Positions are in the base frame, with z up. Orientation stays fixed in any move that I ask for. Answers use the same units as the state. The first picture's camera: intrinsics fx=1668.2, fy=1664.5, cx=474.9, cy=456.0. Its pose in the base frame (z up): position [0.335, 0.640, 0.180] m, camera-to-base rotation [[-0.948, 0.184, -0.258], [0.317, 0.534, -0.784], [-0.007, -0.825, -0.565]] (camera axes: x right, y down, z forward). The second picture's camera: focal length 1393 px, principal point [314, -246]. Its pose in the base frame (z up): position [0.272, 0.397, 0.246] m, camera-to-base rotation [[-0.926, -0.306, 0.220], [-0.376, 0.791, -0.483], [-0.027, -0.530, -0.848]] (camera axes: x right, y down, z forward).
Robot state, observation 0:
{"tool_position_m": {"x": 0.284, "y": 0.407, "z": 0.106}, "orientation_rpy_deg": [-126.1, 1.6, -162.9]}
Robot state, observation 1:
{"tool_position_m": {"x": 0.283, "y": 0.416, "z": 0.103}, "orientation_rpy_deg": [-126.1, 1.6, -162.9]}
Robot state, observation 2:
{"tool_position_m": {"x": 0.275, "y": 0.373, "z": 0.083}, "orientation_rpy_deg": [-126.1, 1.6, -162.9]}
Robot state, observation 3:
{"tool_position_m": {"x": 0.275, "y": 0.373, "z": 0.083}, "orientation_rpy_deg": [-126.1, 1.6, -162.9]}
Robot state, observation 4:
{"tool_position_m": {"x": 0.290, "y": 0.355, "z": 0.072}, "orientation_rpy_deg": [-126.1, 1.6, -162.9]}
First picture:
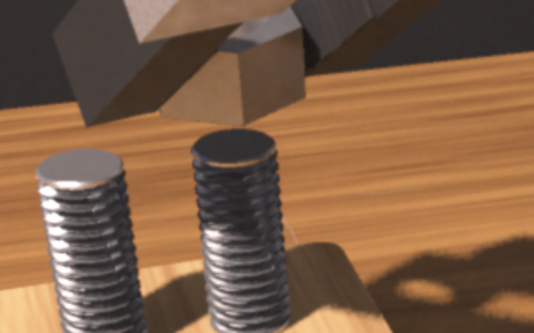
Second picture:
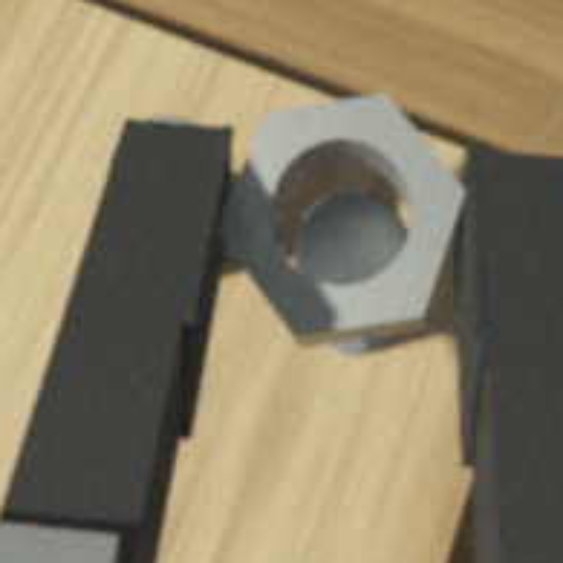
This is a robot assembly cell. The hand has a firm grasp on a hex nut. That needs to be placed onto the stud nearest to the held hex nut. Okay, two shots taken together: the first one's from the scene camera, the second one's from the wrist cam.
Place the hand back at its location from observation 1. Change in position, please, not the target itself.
{"x": -0.007, "y": 0.061, "z": 0.031}
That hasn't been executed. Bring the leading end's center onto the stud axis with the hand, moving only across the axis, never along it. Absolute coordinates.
{"x": 0.289, "y": 0.354, "z": 0.072}
